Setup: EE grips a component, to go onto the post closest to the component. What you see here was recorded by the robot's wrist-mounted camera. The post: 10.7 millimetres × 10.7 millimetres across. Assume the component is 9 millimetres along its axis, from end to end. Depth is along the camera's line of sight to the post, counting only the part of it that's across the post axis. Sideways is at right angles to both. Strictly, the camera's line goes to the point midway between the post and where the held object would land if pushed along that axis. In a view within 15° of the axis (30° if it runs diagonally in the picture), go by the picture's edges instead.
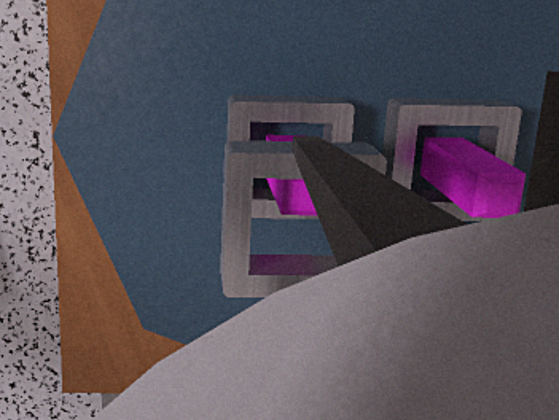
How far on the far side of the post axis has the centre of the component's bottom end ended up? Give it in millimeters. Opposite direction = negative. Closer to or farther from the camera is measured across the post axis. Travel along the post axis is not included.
1
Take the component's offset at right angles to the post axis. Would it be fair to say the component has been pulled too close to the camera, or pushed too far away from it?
pushed
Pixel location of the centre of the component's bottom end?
[294, 210]
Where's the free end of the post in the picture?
[308, 196]
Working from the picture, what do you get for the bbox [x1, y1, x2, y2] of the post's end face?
[292, 181, 324, 210]
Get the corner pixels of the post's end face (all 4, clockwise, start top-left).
[294, 181], [324, 182], [322, 210], [292, 210]
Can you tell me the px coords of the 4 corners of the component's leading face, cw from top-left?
[224, 140], [372, 142], [359, 276], [220, 275]
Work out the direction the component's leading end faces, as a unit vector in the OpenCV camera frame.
[-0.03, -0.23, 0.97]
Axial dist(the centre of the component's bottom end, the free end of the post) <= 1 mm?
yes
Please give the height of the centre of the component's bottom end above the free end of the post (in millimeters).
0 mm
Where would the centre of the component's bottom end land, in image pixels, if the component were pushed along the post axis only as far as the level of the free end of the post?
[294, 210]
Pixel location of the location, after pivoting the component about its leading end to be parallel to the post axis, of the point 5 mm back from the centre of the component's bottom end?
[298, 219]
